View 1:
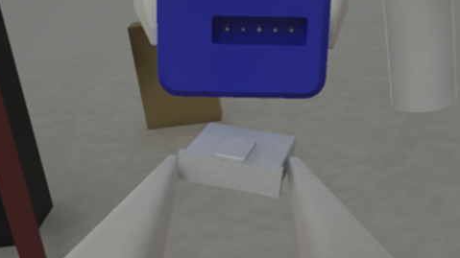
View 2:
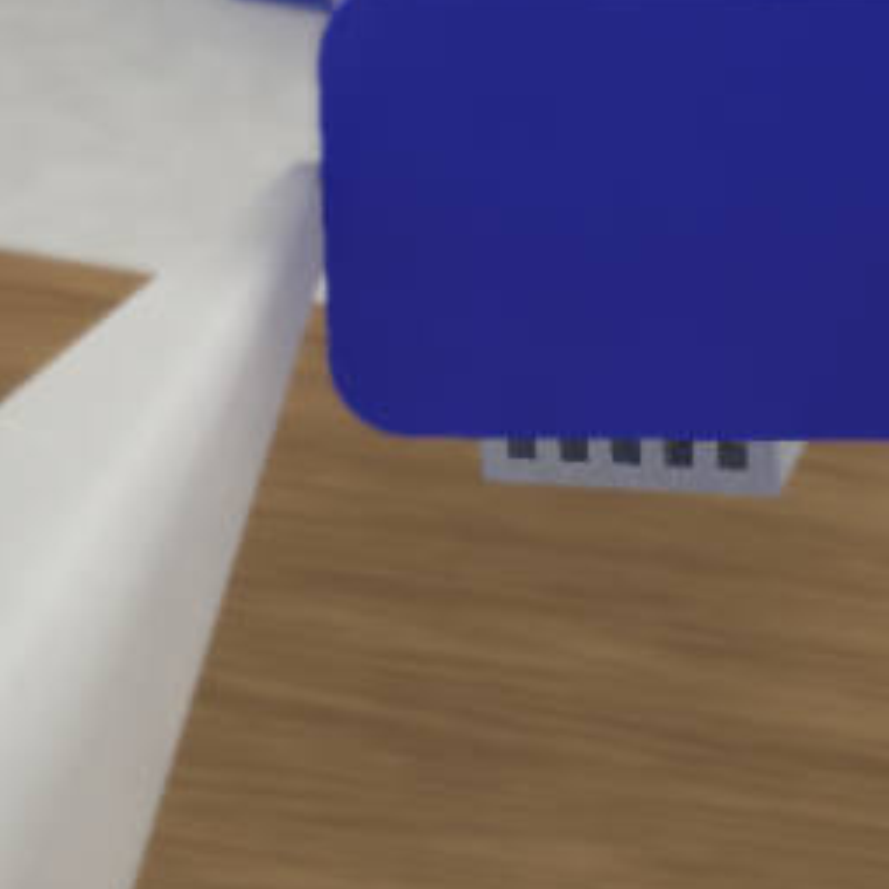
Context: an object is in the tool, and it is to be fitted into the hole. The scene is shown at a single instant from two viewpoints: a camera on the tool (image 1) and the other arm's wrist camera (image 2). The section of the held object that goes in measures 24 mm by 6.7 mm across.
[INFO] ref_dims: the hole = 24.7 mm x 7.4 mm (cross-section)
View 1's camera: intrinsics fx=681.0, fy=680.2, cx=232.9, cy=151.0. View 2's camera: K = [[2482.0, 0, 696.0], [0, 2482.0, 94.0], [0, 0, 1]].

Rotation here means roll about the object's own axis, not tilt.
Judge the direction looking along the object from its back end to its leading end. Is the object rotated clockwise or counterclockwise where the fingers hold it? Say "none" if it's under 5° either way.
none
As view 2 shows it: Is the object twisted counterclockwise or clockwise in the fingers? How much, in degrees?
4° counterclockwise
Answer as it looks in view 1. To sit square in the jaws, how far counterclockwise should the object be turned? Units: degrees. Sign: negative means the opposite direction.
4
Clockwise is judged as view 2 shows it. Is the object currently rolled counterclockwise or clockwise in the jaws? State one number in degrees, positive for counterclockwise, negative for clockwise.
4
